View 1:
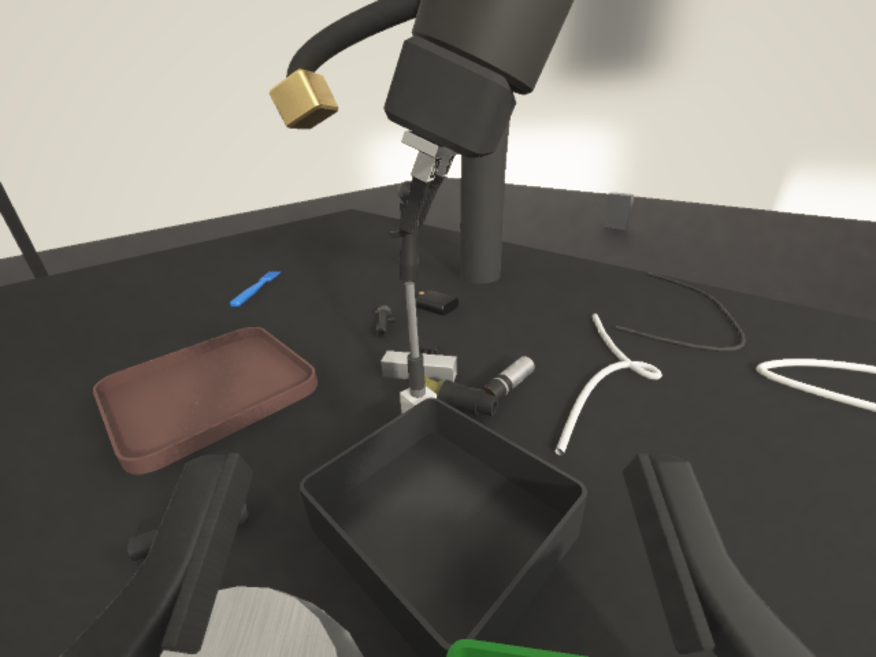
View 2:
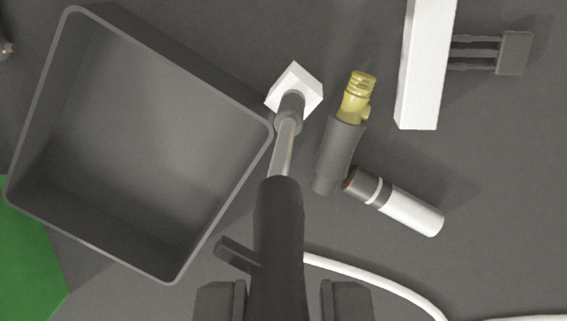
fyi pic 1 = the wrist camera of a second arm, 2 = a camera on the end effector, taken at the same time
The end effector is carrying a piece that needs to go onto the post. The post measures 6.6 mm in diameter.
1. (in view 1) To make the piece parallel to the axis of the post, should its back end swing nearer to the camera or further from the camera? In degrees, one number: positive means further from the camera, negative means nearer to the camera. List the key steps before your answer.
If it were straight, the piece would be seen about 69° from end-on
It's seen about 72° from end-on
Its back end leans 72 - 69 = 3° further from the camera, so its leading end points nearer to the camera
Answer: -3
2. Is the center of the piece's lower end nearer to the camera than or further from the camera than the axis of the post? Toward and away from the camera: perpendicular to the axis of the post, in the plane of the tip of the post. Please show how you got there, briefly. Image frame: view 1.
View 1: leading end at [408, 278], post at [409, 283]
View 2: leading end at [279, 194], post at [274, 191]
Let g be the gap along the axis, d the offset away from view 1's camera, and s the offset to the right in view 1
s ≈ -0.3 mm
In view 1 it looks 3.4 mm out along the axis: 0.93 g + 0.37 d = 3.4
In view 2 it looks 1.5 mm across the axis (right is positive): 0.88 d + 0.48 s = 1.5
Solving: g = 2.9 mm, d = 1.9 mm
Answer: further
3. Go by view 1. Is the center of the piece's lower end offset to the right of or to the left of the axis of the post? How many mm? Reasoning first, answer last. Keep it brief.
Leading end at [408, 278], post at [409, 283]
Gap along the axis ≈ 2.8 mm
Pushed straight on, it lands at [408, 282]
Its miss has a component of 0.5 px to the left
Scale that way ≈ 1.41 px/mm
Offset = 0.5 / 1.41 = 0.4 mm
Answer: left, 0.4 mm
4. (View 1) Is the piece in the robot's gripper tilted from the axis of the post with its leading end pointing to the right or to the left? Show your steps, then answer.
Leading end at [408, 278]
50 mm back along its center line: [410, 205]
If it were straight, that would be at [402, 206]
The difference has a component of 7.3 px to the right
At about 1.53 px/mm, that's 7.3 / 1.53 = 4.8 mm
Its back end leans asin(4.8 / 50) = 6° that way, so its leading end points to the left
Answer: left
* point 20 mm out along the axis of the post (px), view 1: [407, 256]
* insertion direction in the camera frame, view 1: [0.04, 0.88, 0.47]
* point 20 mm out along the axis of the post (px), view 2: [266, 230]
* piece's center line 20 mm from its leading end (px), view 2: [278, 239]
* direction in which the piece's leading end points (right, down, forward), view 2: [0.00, -0.48, 0.88]
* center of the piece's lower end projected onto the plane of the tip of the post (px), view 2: [280, 189]
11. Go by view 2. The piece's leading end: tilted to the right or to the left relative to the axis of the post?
left
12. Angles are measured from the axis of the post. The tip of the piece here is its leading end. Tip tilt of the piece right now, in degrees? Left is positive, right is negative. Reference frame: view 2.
+5°
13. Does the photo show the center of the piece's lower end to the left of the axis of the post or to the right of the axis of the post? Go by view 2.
right
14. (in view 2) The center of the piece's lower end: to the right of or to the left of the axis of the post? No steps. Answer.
right
